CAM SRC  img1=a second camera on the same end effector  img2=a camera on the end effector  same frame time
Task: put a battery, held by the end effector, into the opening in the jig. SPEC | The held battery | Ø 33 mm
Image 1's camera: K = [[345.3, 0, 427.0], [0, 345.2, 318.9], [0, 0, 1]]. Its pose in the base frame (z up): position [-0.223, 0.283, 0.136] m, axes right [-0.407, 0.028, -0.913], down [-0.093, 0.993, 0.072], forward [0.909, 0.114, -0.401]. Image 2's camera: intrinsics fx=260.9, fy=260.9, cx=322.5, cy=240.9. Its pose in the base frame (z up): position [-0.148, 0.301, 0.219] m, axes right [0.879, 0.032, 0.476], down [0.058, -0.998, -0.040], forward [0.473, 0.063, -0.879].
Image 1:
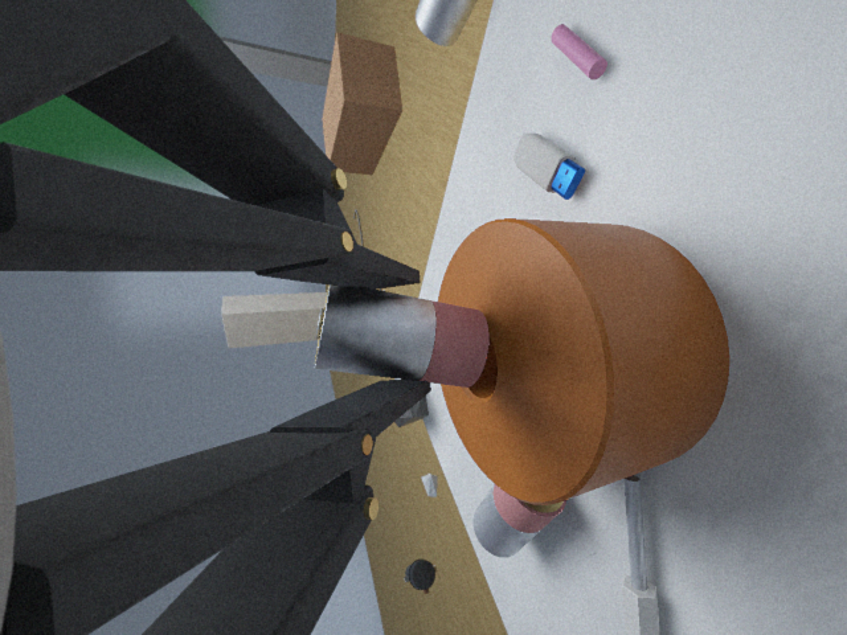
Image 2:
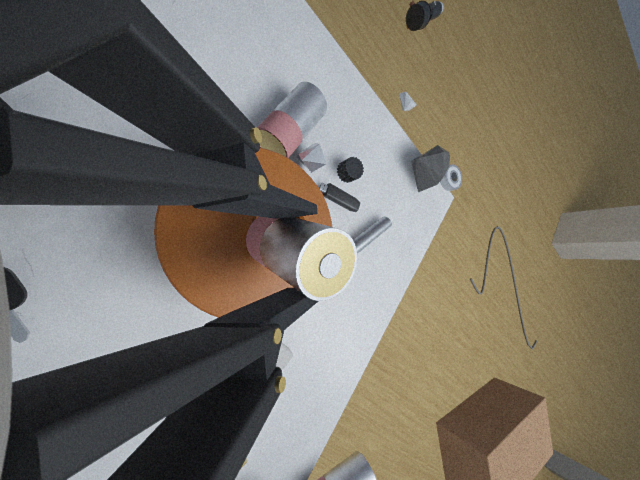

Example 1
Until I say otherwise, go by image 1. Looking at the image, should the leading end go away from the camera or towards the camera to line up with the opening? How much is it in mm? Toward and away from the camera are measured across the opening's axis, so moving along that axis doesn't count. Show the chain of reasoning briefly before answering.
Image 1: leading end at [470, 348], opening at [472, 361]
Image 2: leading end at [271, 238], opening at [280, 227]
Let g be the gap along the axis, d the offset away from image 1's camera, and s the offset downward in image 1
s ≈ -6.0 mm
In image 1 it looks 0.2 mm out along the axis: 0.86 g + 0.5 d + 0.01 s = 0.2
In image 2 it looks -6.8 mm out along the axis: 0.34 g + 0.94 d + 0.07 s = -6.8
Solving: g = 5.4 mm, d = -8.7 mm
So: Away, 8.7 mm

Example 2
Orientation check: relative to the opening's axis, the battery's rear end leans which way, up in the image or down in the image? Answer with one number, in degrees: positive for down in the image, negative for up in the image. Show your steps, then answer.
Leading end at [470, 348]
50 mm back along its center line: [351, 328]
If it were straight, that would be at [352, 362]
The difference has a component of 34.2 px up in the image
At about 2.68 px/mm, that's 34.2 / 2.68 = 12.8 mm
Its rear end leans asin(12.8 / 50) = 15° that way, so its leading end points down in the image
So: -15

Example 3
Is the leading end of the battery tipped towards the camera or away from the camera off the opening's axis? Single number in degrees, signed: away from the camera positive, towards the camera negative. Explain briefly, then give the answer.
If it were straight, the battery would be seen about 60° from end-on
It's seen about 65° from end-on
Its rear end leans 65 - 60 = 5° away from the camera, so its leading end points towards the camera
So: -5
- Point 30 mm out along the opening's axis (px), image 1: [410, 370]
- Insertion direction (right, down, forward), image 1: [0.91, -0.07, 0.40]
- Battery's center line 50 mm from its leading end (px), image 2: [315, 258]
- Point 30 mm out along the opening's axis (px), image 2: [298, 223]
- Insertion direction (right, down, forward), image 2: [-0.48, 0.04, 0.88]
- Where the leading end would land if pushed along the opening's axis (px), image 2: [269, 239]
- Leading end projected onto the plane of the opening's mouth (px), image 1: [481, 346]
